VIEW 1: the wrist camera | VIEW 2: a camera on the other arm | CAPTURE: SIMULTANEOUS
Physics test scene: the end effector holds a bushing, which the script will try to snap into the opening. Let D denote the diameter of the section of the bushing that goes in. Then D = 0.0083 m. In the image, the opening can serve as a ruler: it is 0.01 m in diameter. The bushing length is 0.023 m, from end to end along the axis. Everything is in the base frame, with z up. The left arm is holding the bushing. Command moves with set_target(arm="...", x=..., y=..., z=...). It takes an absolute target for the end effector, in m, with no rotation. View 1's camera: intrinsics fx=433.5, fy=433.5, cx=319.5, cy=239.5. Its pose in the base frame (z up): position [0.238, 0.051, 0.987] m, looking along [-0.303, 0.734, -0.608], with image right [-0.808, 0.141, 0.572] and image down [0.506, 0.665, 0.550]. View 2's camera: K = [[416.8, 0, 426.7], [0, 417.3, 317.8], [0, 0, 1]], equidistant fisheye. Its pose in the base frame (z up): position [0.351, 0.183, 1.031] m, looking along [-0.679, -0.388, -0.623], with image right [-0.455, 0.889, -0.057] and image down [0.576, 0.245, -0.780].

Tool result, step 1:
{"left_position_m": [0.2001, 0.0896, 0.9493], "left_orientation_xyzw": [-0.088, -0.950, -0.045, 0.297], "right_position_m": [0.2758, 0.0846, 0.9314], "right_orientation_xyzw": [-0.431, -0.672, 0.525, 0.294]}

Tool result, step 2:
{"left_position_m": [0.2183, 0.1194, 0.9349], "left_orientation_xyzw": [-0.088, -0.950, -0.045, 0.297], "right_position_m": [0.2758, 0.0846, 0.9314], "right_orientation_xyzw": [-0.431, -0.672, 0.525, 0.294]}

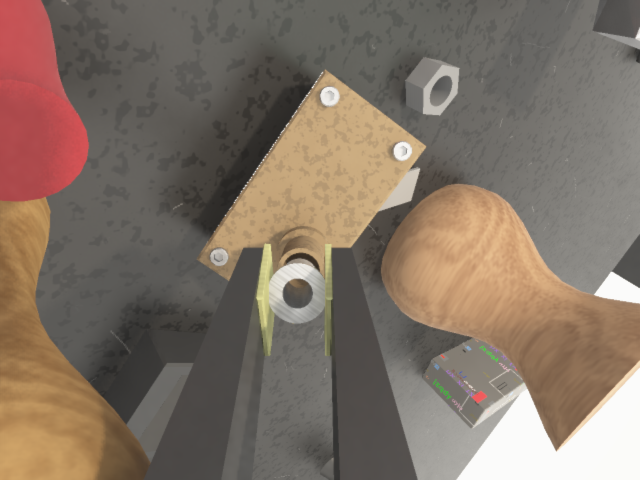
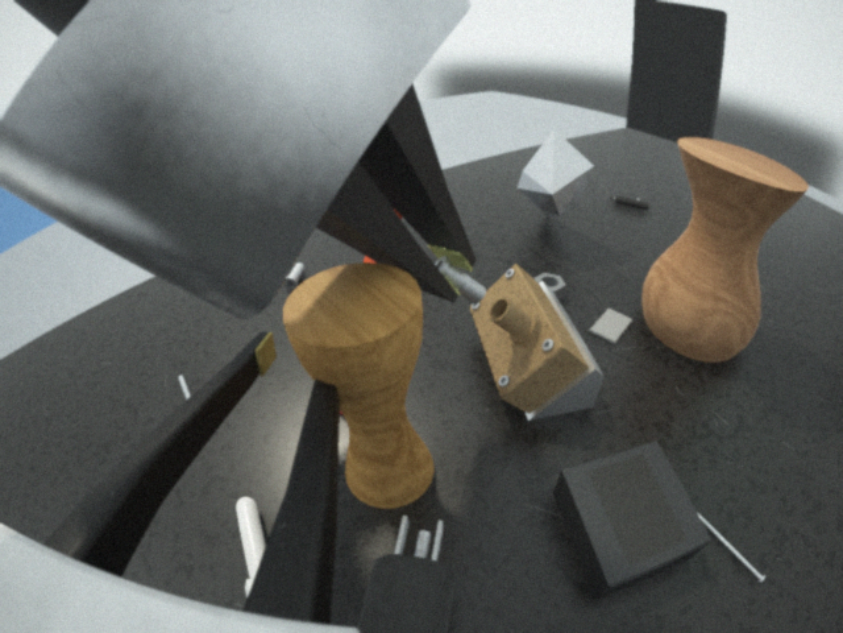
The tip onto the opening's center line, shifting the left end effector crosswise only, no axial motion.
set_target(arm="left", x=0.2192, y=0.1209, z=0.9356)
